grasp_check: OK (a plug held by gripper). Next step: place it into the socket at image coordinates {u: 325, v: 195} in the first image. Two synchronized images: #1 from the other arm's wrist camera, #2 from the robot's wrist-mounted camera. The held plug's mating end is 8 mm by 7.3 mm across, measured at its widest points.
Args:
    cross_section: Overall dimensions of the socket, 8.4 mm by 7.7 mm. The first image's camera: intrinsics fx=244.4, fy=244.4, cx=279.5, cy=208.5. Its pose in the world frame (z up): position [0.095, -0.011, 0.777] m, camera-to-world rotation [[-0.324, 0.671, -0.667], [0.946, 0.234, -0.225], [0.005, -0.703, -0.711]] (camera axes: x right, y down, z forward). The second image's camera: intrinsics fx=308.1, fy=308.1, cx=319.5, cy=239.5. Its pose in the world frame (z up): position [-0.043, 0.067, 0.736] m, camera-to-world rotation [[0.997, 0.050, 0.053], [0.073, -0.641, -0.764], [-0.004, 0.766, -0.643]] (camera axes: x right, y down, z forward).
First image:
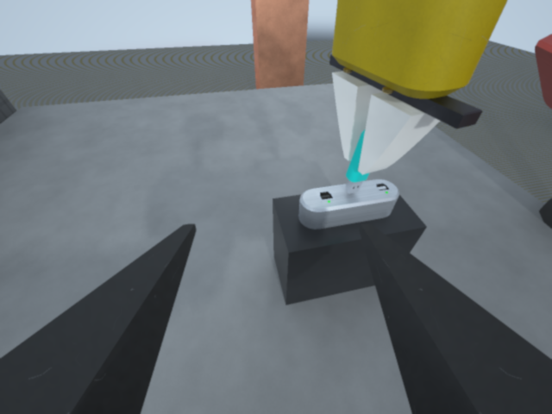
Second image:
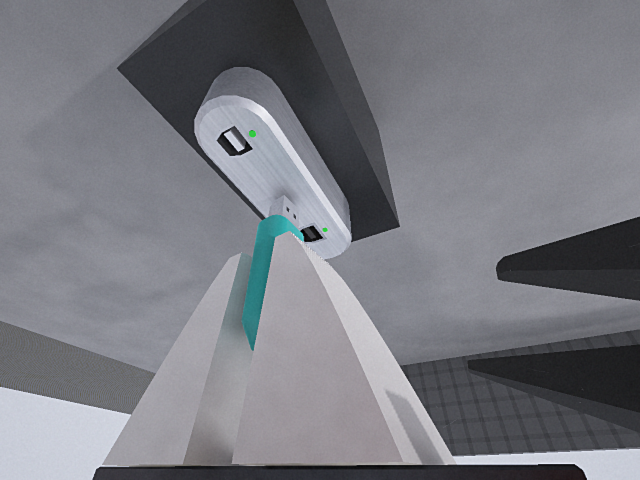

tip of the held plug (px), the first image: (350, 189)
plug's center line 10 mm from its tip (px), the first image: (355, 179)
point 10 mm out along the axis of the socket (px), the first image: (327, 184)
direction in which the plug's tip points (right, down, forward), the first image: [-0.09, 0.66, 0.74]
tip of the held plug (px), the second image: (283, 207)
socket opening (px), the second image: (309, 234)
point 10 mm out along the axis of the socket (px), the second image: (308, 255)
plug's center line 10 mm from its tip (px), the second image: (281, 227)
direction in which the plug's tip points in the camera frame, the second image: [-0.03, -0.70, 0.71]
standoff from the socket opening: 0.2 cm
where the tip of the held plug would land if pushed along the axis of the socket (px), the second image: (284, 202)
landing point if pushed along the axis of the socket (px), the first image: (350, 192)
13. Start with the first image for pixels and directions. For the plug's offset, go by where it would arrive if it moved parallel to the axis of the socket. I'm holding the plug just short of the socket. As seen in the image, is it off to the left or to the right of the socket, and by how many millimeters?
To the right, 16 mm
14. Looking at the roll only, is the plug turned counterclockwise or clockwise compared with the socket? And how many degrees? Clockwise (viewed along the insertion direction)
7° counterclockwise
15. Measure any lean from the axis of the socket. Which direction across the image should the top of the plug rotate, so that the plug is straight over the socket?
Left
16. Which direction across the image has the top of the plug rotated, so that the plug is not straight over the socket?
Right
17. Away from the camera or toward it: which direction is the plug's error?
Away from the camera.
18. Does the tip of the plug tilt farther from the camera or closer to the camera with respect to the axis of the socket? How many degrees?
1° farther
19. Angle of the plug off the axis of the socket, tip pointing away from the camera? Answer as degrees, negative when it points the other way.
1
